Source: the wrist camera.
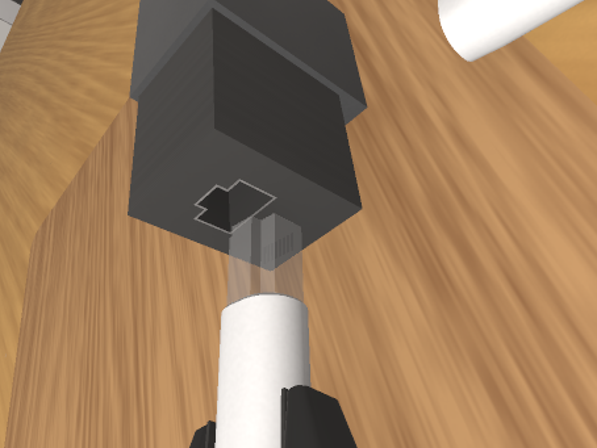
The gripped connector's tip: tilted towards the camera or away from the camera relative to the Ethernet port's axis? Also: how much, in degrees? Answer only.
towards, 5 deg
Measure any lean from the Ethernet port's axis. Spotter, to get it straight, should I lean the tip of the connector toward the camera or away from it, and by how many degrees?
Away from the camera, 5°
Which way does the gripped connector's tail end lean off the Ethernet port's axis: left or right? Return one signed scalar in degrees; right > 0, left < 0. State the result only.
-4
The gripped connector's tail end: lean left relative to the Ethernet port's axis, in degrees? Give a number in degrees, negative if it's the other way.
4
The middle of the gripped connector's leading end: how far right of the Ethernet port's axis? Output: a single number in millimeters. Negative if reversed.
5.1
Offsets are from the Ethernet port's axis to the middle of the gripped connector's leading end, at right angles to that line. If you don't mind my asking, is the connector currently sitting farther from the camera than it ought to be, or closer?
farther
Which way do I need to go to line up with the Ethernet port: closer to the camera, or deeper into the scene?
Closer to the camera.
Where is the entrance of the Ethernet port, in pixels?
(234, 208)
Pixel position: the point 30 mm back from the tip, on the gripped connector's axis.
(264, 400)
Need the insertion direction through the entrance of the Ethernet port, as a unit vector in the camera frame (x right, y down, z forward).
[-0.08, -0.81, 0.58]
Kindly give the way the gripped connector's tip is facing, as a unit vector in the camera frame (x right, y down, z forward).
[-0.01, -0.86, 0.50]
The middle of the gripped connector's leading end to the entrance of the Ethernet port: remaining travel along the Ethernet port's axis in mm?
2.4 mm
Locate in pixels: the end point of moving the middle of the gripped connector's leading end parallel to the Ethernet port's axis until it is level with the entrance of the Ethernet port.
(264, 220)
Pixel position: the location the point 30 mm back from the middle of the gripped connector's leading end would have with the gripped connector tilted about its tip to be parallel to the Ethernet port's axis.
(277, 394)
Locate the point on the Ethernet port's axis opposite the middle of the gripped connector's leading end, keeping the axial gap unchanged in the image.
(235, 219)
